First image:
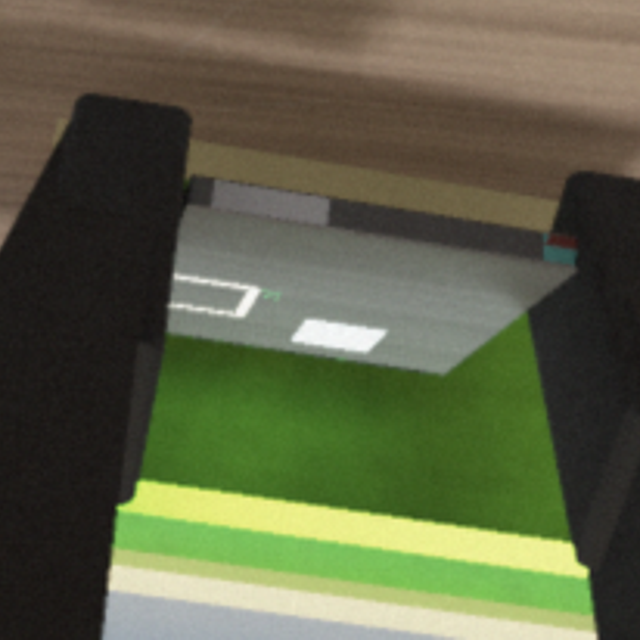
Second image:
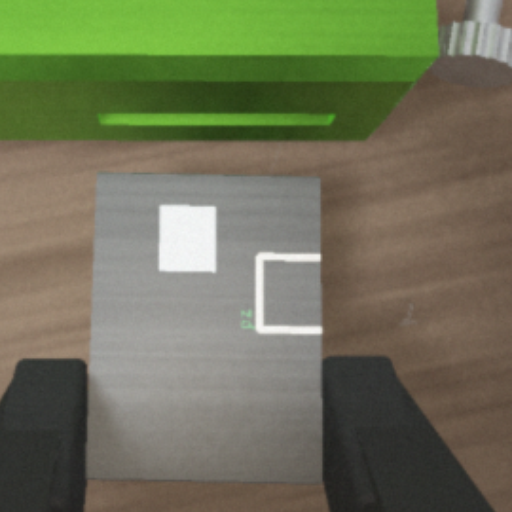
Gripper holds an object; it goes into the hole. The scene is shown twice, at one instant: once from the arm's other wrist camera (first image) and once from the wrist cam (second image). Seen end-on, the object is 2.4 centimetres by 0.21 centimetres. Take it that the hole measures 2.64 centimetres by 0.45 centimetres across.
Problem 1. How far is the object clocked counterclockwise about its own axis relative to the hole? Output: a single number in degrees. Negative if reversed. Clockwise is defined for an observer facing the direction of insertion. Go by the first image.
1
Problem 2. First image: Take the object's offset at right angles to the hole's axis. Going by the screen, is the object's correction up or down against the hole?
The correction is up on the screen.
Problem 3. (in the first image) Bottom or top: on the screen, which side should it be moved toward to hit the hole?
top
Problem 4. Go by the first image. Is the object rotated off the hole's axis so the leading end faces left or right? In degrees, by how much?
left, 1°
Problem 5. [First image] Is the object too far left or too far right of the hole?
right
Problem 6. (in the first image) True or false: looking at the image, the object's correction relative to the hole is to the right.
False
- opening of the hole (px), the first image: (273, 321)
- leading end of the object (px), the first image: (294, 338)
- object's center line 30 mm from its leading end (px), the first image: (379, 231)
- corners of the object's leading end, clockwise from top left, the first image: (144, 301), (444, 347), (443, 374), (140, 329)
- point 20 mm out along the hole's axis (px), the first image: (312, 256)
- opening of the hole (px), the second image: (215, 119)
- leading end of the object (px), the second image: (208, 175)
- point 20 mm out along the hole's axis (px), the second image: (217, 296)
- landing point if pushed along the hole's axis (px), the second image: (207, 112)
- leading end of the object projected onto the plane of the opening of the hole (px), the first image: (281, 358)
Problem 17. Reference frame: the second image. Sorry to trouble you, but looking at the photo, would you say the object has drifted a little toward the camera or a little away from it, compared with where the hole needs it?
toward
